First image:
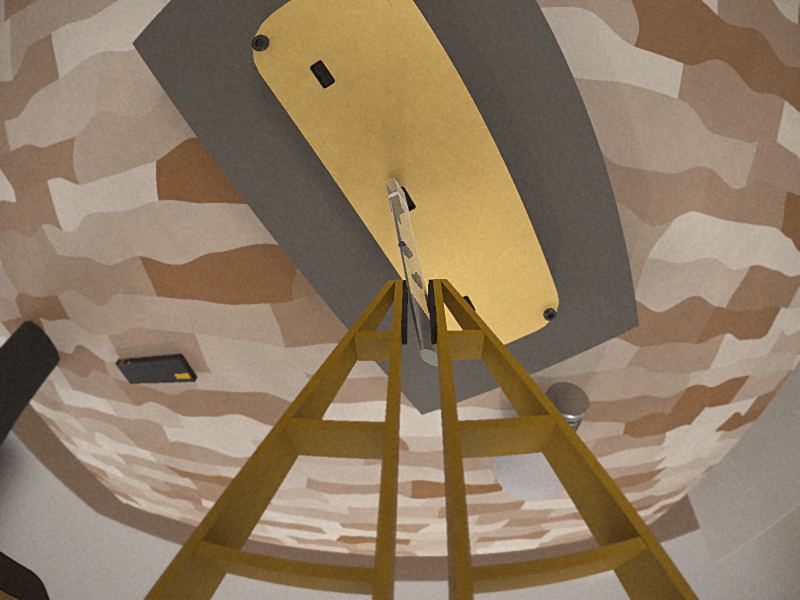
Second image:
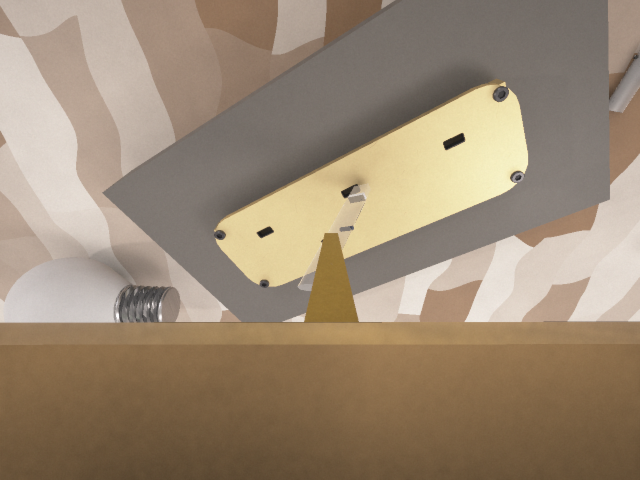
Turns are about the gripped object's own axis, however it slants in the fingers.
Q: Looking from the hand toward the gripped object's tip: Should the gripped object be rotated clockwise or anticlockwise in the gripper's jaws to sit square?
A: clockwise

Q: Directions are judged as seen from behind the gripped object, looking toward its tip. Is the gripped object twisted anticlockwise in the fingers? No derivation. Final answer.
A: yes

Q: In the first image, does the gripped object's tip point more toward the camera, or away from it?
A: away

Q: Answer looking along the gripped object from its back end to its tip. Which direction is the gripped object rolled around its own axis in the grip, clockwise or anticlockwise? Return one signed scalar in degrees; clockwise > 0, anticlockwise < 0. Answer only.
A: -23
